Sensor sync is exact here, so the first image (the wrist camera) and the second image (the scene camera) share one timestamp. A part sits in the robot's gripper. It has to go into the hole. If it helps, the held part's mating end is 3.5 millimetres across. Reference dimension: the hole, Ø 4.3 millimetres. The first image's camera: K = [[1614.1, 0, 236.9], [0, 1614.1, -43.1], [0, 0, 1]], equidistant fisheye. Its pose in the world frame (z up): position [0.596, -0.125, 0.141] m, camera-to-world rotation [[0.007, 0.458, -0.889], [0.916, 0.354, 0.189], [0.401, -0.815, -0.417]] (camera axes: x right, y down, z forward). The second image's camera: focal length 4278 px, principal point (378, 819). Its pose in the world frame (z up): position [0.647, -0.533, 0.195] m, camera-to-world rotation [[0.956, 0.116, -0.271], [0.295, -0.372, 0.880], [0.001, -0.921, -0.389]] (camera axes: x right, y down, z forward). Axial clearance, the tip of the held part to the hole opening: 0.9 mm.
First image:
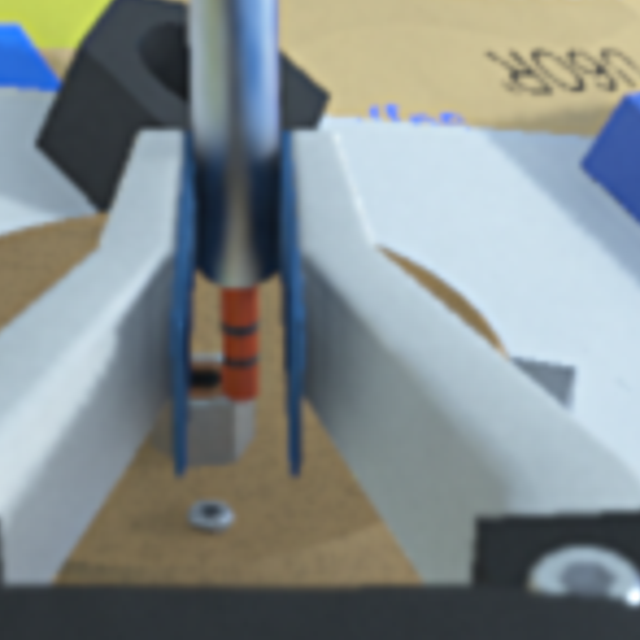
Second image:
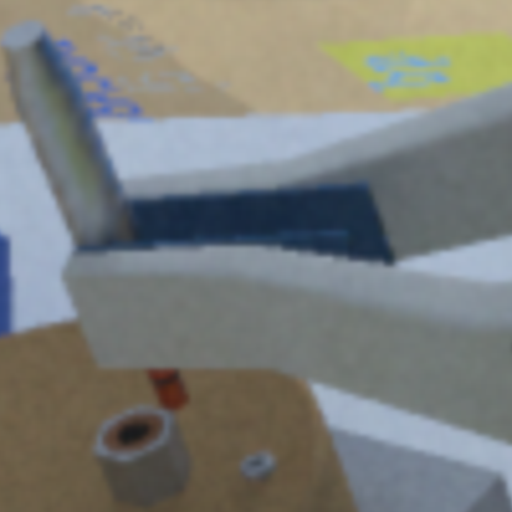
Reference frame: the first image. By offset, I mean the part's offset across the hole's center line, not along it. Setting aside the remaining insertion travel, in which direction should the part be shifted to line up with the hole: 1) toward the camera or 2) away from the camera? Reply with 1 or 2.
2
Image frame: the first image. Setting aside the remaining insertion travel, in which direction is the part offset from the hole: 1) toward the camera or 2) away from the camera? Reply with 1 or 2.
1
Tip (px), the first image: (240, 396)
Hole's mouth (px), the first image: (201, 379)
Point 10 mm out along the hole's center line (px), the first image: (200, 290)
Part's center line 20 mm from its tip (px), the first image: (237, 208)
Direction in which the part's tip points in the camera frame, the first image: [0.02, 0.95, 0.30]
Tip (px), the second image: (176, 404)
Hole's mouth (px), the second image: (133, 433)
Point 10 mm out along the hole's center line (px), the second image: (106, 366)
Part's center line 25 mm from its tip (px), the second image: (106, 236)
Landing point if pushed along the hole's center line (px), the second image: (178, 410)
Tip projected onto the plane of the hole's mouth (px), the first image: (240, 404)
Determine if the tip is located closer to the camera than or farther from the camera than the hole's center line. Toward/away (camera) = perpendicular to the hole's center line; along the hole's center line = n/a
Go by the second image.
Farther
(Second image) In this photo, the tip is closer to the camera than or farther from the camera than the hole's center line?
Farther
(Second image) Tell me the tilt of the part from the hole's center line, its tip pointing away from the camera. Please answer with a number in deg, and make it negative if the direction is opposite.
1
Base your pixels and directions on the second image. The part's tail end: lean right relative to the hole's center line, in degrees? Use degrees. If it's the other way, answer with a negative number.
0
